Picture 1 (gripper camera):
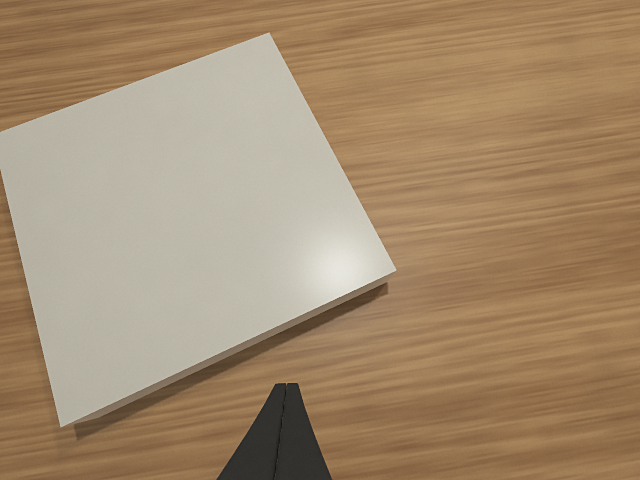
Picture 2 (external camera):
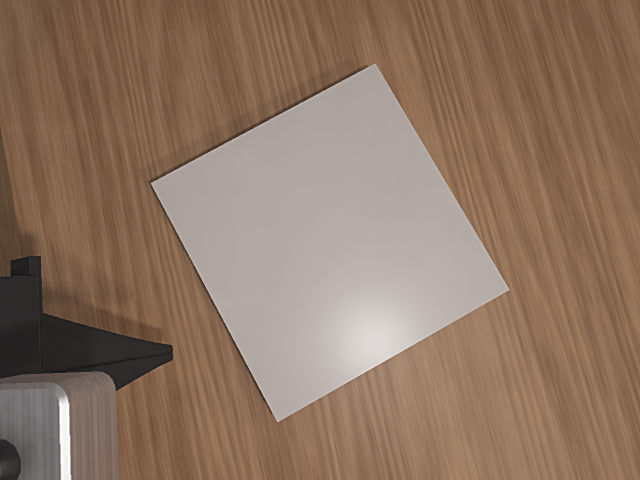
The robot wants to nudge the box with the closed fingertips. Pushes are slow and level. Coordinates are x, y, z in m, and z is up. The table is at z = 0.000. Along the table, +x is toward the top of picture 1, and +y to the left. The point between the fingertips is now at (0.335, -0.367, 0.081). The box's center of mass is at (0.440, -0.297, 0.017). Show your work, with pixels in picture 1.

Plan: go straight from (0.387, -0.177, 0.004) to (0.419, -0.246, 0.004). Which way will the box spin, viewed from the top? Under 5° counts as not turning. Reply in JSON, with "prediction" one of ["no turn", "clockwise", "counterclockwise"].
Center of mass: (190, 208)
Path: (2, 294) to (118, 245)
Looking along the push, its line passes 0.002 m left of the center of mass.
That leaves almost no lever to turn it.
Answer: {"prediction": "no turn"}
